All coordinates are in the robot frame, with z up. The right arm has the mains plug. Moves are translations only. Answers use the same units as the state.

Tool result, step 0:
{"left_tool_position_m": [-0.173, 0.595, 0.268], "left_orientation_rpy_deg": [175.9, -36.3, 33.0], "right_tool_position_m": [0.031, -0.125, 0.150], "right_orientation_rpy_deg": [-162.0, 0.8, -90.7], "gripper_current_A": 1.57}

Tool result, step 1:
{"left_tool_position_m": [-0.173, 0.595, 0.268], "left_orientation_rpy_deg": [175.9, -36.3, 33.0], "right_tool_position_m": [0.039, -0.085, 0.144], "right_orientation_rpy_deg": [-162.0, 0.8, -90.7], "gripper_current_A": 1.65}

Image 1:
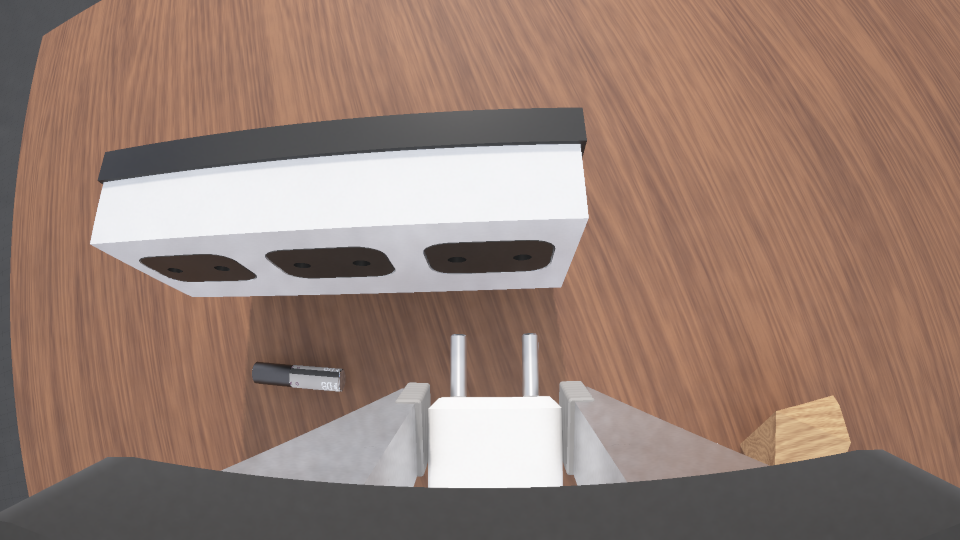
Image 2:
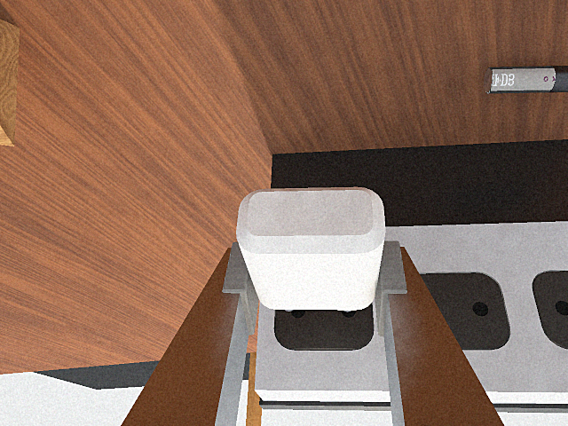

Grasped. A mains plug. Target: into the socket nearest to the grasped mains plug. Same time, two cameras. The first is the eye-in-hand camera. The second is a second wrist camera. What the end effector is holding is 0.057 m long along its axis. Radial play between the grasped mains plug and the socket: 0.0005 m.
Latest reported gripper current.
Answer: 1.65 A
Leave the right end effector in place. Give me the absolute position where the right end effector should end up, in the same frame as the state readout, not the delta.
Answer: [0.039, -0.085, 0.144]
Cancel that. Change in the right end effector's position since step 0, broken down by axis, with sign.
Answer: [0.008, 0.040, -0.006]
